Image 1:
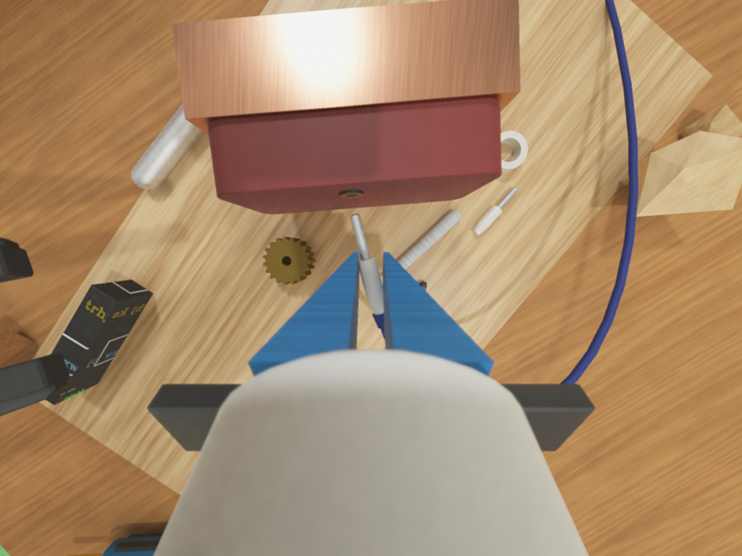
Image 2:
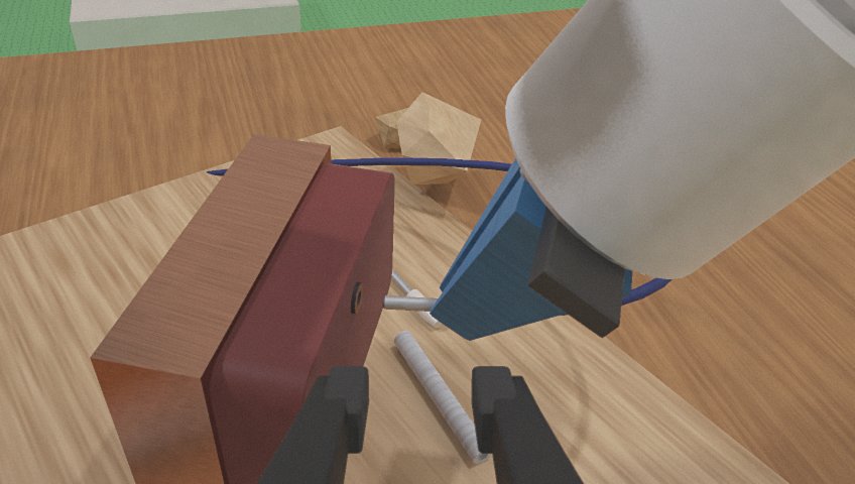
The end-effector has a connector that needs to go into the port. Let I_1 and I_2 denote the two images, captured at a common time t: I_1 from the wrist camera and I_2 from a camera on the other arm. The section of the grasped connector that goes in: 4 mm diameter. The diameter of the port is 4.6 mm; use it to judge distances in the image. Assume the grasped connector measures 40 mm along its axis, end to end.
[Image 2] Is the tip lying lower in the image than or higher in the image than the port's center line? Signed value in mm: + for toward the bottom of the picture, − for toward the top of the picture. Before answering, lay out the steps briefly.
Tip at (382, 302), port at (358, 298)
Gap along the axis ≈ 7.1 mm
Pushed straight in, it lands at (359, 298)
Its miss has a component of 0.2 px toward the top of the picture
Scale that way ≈ 3.41 px/mm
Offset = 0.2 / 3.41 = 0.1 mm
Final answer: -0.1

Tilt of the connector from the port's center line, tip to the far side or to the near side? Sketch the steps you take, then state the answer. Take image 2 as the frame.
If it were straight, the connector would be seen about 81° from end-on
It's seen about 89° from end-on
Its back end leans 89 - 81 = 8° to the far side, so its tip points to the near side
Final answer: Near side

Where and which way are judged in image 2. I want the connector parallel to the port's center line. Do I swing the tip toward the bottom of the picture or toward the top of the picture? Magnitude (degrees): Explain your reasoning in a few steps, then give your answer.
Tip at (382, 302)
10 mm back along its center line: (416, 304)
If it were straight, that would be at (416, 307)
The difference has a component of 3.9 px toward the top of the picture
At about 3.43 px/mm, that's 3.9 / 3.43 = 1.1 mm
Its back end leans asin(1.1 / 10) = 6° that way, so its tip points toward the bottom of the picture
Final answer: Up, 6 deg
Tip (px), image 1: (354, 214)
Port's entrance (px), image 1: (351, 195)
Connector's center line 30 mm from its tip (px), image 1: (373, 289)
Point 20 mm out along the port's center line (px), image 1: (355, 248)
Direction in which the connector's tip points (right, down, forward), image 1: [-0.25, -0.96, -0.12]
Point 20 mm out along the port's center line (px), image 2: (425, 309)
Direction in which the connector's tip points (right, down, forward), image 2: [-1.00, -0.05, -0.02]
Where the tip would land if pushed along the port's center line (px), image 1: (352, 195)

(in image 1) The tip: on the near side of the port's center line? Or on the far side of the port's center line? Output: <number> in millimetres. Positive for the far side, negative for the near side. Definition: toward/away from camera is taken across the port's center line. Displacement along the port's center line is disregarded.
0.4

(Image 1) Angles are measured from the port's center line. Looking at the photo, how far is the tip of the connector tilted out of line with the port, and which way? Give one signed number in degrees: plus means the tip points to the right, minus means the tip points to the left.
-10°

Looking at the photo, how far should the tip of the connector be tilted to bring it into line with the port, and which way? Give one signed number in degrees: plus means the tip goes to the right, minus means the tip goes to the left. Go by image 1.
10°
